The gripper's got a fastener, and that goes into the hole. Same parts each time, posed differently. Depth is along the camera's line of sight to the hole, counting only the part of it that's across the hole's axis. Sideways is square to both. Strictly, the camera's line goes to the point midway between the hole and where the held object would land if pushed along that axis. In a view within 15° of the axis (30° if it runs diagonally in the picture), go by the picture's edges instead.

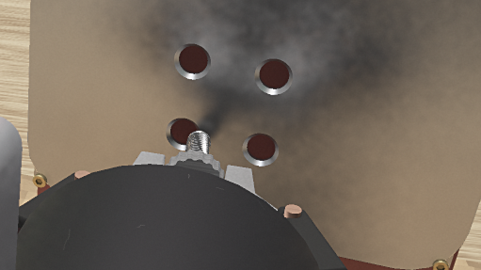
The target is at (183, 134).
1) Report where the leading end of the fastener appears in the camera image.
(199, 141)
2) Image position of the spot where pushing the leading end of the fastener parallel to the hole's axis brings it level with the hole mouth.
(201, 137)

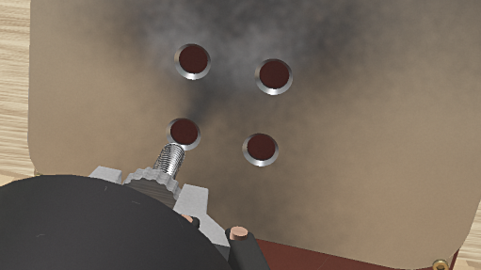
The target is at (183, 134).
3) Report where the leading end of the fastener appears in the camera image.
(173, 153)
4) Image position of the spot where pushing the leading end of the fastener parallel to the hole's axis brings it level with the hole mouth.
(183, 134)

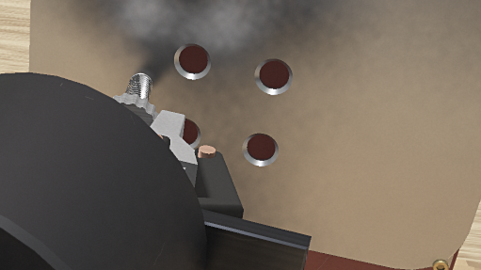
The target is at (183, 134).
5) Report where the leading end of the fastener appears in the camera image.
(140, 83)
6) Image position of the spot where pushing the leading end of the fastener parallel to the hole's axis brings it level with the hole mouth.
(141, 82)

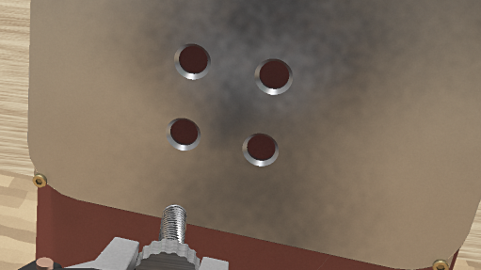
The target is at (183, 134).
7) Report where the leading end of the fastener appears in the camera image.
(174, 214)
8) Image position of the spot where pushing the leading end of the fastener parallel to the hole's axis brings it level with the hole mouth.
(194, 169)

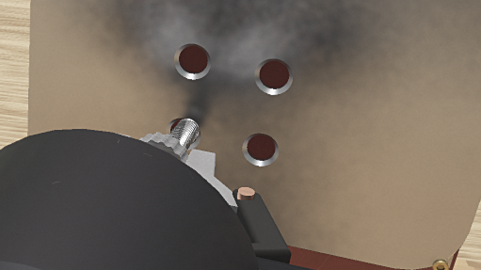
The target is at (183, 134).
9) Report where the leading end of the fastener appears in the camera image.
(188, 129)
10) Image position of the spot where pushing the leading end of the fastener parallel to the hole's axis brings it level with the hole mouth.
(190, 125)

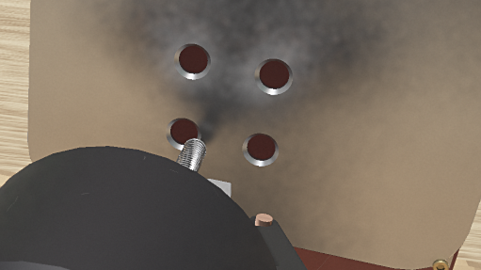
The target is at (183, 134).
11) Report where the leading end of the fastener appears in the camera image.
(195, 148)
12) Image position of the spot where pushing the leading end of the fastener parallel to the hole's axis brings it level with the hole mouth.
(198, 141)

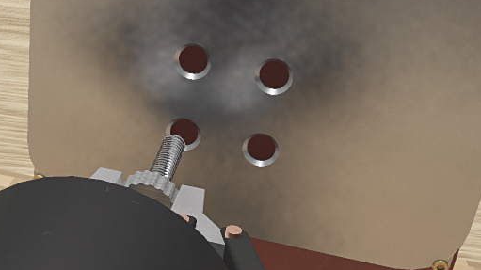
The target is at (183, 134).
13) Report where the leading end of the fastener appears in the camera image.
(174, 143)
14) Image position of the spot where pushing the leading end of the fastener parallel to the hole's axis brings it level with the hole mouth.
(177, 138)

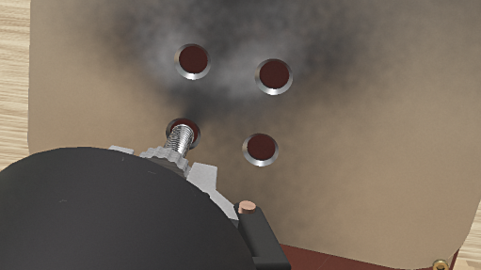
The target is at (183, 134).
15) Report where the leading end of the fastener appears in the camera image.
(183, 134)
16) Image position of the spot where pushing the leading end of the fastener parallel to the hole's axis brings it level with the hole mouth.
(183, 134)
